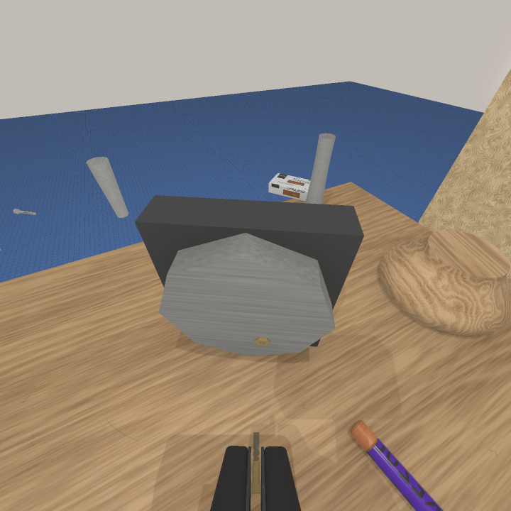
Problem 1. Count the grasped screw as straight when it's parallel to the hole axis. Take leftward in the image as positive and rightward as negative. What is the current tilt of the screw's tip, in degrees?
5°
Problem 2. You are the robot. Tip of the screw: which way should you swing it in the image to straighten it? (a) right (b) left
a
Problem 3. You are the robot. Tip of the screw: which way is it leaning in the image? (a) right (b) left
b
